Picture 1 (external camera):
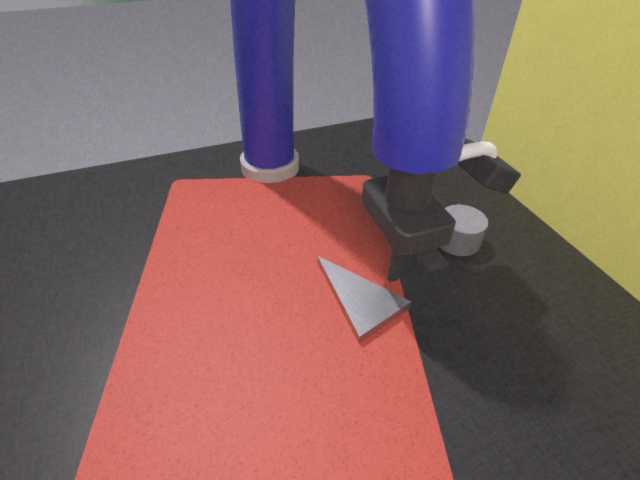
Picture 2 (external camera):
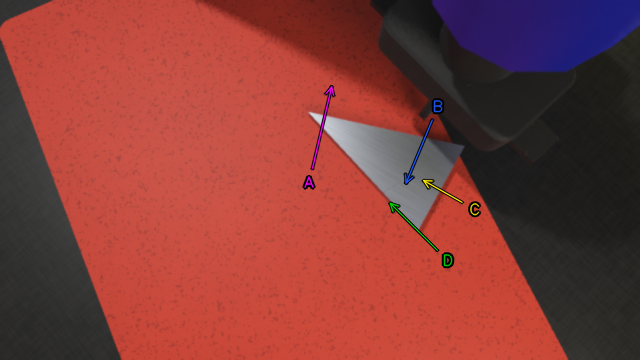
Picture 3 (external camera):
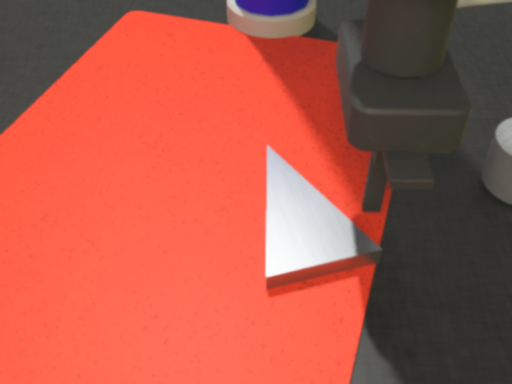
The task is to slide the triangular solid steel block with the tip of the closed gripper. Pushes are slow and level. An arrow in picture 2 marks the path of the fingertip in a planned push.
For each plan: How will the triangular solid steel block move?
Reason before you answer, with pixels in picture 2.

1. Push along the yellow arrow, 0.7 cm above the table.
Center of mass: (395, 163)
Path: (462, 202) to (423, 180)
Looking along the push, its line passes 0.1 cm left of the center of mass.
That leaves almost no lever to turn it.
Answer: It slides along with almost no turn.
